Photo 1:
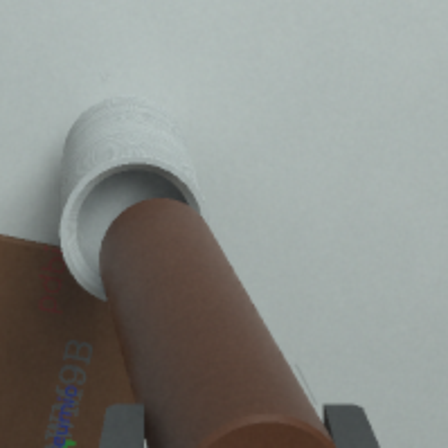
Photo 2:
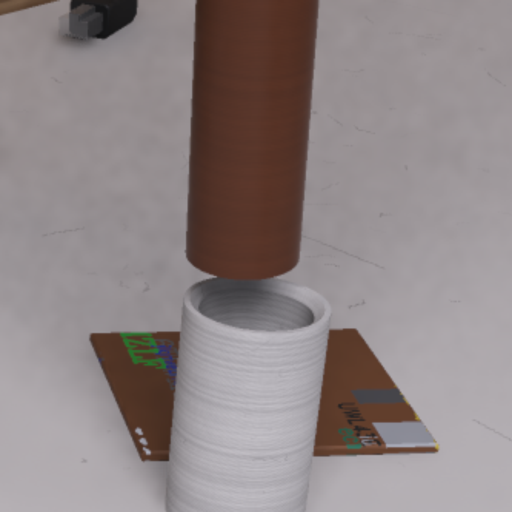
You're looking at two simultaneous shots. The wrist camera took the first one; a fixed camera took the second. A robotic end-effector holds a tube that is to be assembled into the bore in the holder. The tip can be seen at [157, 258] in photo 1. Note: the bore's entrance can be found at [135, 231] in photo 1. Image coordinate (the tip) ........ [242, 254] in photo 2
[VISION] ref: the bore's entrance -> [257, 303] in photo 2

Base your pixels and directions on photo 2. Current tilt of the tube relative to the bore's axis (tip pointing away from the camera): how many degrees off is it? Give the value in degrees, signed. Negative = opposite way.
4
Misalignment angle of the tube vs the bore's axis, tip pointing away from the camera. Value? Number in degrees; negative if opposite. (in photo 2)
4
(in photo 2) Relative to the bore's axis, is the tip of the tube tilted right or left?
Right
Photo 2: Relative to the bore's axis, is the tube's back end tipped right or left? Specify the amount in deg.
Left, 2°
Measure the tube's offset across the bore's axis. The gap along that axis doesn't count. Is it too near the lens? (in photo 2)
Yes
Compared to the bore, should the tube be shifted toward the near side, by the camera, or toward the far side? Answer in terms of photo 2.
Toward the far side, 0.7 mm.
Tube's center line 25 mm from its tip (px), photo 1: [177, 305]
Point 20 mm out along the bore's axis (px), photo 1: [140, 270]
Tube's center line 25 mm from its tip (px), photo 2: [249, 139]
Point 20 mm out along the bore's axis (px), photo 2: [267, 212]
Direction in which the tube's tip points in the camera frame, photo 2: [-0.01, 0.82, 0.57]
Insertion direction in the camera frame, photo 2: [-0.06, 0.86, 0.51]
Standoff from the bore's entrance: 10.7 mm
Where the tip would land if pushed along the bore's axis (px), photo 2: [237, 302]
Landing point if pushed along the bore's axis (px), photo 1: [154, 238]
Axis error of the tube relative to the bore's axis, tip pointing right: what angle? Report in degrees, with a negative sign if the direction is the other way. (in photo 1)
-5
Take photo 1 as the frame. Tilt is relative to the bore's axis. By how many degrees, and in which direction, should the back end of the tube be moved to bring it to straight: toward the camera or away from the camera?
2°, away from the camera
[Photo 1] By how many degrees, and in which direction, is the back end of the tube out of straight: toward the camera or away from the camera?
2°, toward the camera
